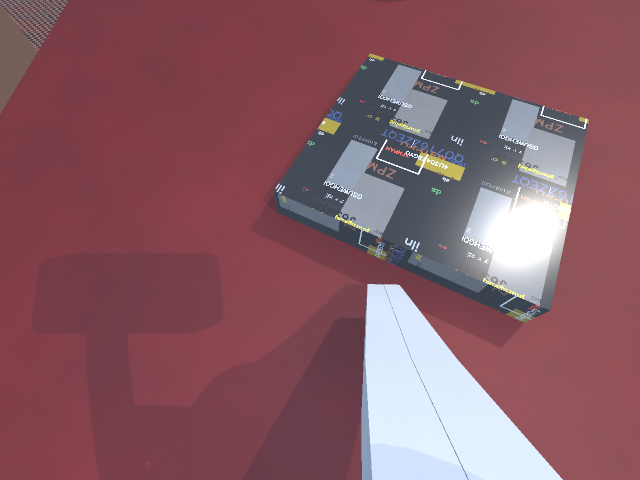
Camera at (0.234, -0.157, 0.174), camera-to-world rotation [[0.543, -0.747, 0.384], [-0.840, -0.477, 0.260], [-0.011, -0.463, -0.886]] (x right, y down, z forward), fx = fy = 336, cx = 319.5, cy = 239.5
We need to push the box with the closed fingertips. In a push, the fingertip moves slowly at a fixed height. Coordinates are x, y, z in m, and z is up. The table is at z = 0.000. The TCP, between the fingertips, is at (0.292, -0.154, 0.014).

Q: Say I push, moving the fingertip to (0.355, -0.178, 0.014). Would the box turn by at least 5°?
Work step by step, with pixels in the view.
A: The push goes from (381, 298) to (475, 227).
In the view, it goes mostly right.
The center of mass is at (434, 166). Projected to the push's height, it's at (436, 162).
The push's line passes below the center of mass.
Pushing right, below the center of mass, turns it counterclockwise.
Answer: Yes

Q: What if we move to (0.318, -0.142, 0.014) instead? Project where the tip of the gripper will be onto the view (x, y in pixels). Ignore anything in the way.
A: (385, 246)
